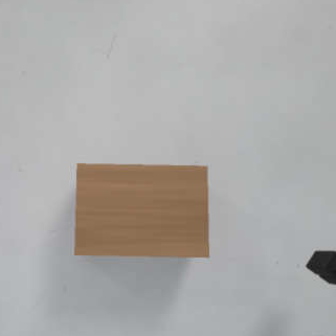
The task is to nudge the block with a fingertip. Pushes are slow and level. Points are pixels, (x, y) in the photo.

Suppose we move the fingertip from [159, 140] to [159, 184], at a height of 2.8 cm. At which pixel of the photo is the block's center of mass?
[138, 213]

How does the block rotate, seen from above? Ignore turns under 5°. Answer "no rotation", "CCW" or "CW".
CW
